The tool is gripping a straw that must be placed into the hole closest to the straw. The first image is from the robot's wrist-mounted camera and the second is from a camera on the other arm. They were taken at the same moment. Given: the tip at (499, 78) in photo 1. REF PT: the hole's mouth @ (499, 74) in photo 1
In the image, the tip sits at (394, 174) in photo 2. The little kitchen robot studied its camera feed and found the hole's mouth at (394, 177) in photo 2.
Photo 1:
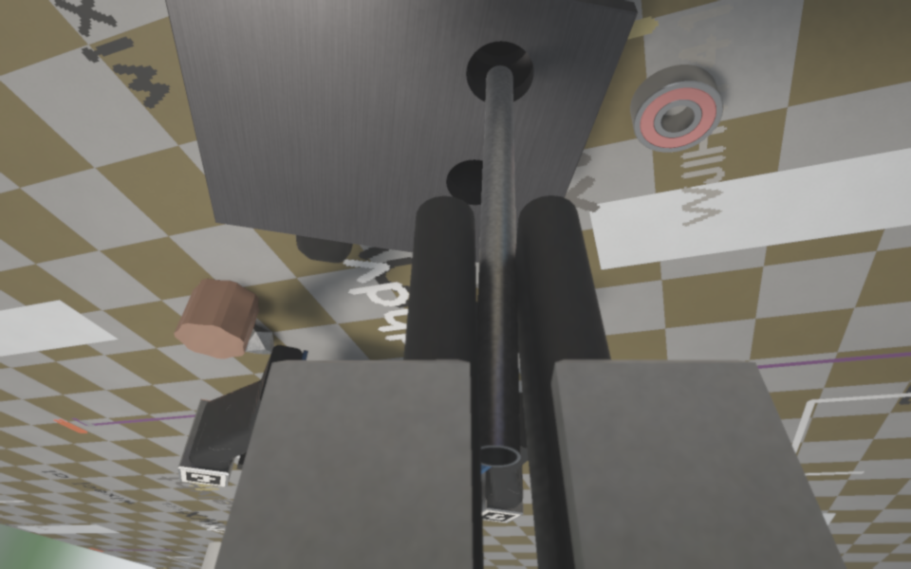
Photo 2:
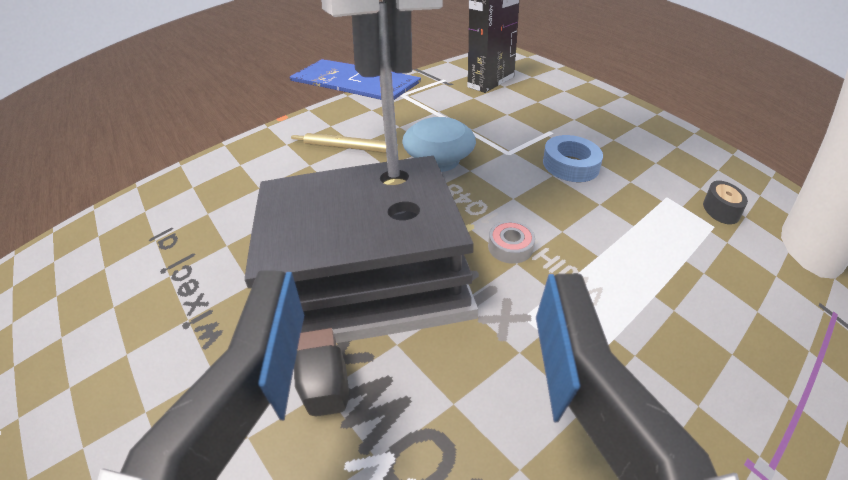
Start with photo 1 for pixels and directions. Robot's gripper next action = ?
It's lined up and straight, so guide it straight in.
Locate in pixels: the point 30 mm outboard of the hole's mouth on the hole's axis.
(498, 164)
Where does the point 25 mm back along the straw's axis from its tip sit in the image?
(498, 151)
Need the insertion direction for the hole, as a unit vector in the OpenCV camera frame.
[0.06, -0.75, 0.66]
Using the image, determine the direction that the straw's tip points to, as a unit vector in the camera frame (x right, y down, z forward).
[0.06, -0.75, 0.66]
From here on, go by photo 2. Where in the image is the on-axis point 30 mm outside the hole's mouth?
(389, 118)
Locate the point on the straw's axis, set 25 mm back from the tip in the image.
(389, 125)
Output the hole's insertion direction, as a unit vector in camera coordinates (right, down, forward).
[0.04, 0.77, 0.63]
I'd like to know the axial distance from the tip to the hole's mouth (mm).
1
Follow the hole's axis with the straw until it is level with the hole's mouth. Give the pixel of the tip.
(394, 177)
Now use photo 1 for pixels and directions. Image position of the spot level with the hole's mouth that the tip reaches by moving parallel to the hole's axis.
(499, 74)
